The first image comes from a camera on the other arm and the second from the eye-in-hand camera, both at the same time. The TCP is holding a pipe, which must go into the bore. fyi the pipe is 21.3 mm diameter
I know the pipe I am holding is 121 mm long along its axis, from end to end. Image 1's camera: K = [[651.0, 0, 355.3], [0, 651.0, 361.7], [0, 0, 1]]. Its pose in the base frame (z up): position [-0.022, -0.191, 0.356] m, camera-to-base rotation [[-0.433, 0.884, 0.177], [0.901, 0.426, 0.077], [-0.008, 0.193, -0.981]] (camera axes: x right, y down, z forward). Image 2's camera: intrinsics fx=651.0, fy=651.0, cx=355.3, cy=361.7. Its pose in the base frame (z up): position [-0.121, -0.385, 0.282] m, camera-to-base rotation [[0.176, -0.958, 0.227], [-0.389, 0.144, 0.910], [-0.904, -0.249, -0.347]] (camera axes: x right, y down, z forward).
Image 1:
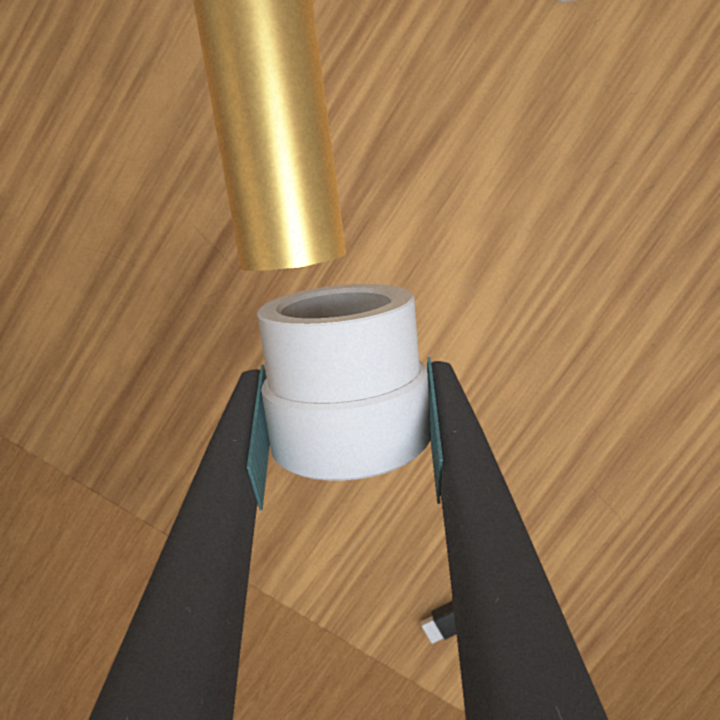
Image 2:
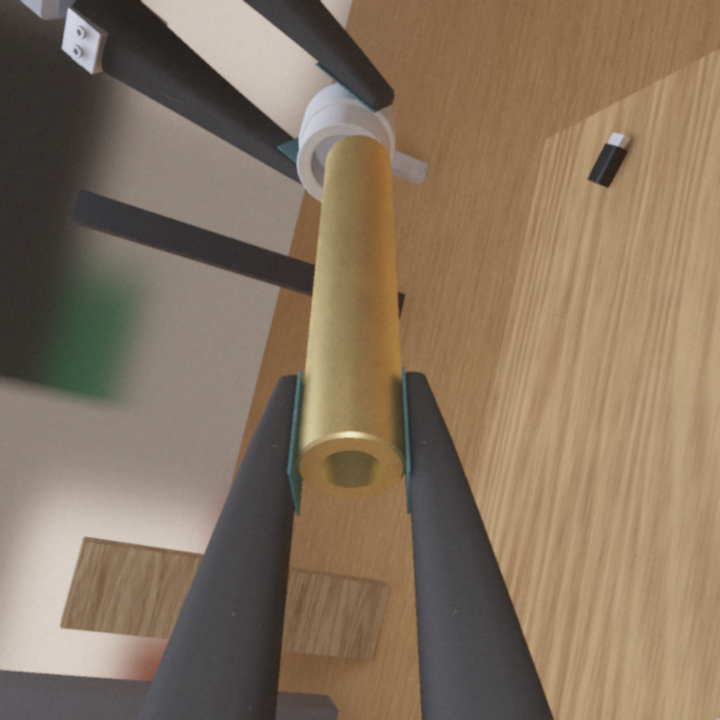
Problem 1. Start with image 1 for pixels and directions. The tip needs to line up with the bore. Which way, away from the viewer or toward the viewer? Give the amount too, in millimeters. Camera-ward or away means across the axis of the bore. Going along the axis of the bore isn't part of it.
toward, 3.6 mm
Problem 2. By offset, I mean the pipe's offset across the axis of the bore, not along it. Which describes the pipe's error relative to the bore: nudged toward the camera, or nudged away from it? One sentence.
It's nudged away from the camera.
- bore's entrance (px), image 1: [335, 301]
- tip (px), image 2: [358, 166]
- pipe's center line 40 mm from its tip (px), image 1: [260, 44]
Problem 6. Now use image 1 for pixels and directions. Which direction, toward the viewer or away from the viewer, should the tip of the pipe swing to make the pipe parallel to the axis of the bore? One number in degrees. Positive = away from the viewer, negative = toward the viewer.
3
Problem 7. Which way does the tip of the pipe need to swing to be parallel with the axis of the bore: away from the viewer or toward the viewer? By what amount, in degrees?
away, 3 deg
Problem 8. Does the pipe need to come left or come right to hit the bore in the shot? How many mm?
Right, 7.3 mm
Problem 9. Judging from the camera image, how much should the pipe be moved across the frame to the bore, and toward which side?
7.3 mm toward the right
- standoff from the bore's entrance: 8.6 mm
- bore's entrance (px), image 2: [342, 168]
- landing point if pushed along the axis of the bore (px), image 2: [360, 153]
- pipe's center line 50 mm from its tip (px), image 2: [356, 255]
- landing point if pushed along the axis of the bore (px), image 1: [299, 302]
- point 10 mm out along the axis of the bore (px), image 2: [340, 183]
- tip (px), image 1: [293, 260]
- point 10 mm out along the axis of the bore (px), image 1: [329, 252]
